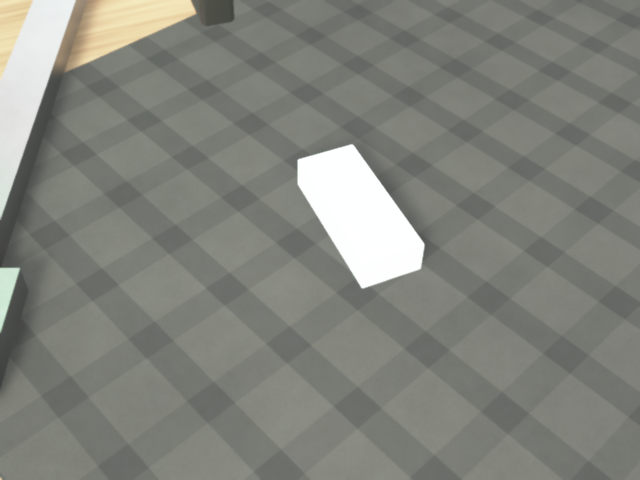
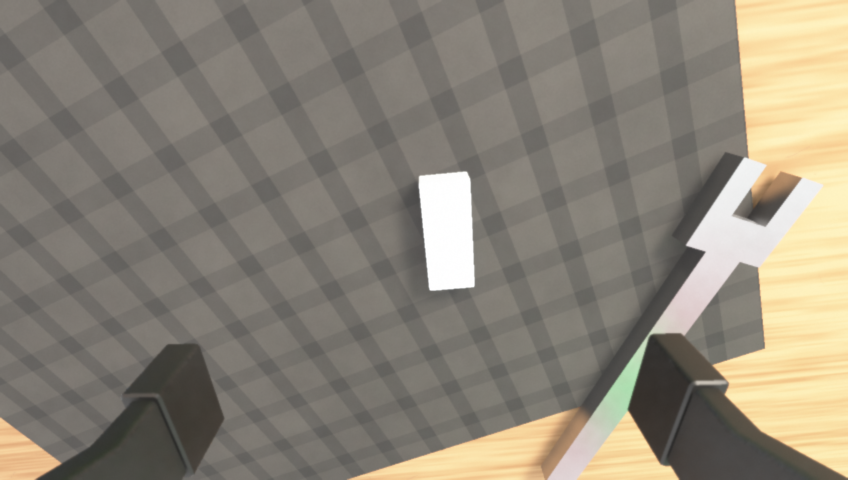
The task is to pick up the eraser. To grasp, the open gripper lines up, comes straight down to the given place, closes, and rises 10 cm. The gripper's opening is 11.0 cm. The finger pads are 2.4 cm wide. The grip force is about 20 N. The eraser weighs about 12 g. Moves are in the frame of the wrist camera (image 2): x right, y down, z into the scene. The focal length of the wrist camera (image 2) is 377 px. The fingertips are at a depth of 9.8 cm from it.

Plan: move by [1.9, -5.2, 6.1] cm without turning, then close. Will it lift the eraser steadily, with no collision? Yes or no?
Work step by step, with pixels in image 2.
Open fingertips: [339, 203] and [599, 198]
Their height above the table: 2.3 cm
Way in: clear.
Between the pads: nothing. They close 1.1 cm short of it.
Answer: No

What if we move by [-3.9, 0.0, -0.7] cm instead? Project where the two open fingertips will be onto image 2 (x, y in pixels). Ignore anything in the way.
[38, 393] and [492, 383]

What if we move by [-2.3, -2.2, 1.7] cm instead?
[170, 289] and [530, 282]

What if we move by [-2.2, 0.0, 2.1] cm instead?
[181, 357] and [529, 350]

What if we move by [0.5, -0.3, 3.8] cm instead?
[287, 336] and [592, 329]

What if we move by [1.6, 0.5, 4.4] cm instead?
[320, 351] and [612, 345]

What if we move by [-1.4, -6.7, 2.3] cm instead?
[210, 145] and [552, 138]

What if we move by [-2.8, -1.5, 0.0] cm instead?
[105, 325] and [528, 316]

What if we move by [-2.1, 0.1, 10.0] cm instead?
[280, 312] and [489, 308]
